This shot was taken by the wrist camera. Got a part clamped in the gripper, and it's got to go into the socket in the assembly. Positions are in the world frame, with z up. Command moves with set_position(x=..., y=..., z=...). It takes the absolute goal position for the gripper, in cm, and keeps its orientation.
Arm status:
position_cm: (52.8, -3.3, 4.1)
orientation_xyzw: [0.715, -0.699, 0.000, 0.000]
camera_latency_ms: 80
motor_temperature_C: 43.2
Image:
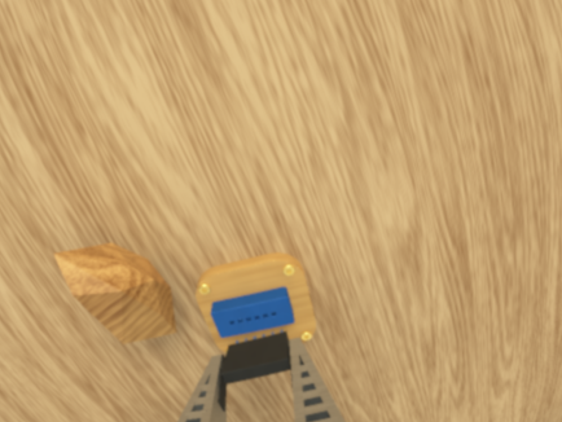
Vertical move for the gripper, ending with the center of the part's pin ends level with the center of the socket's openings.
set_position(x=52.8, y=-3.3, z=3.0)
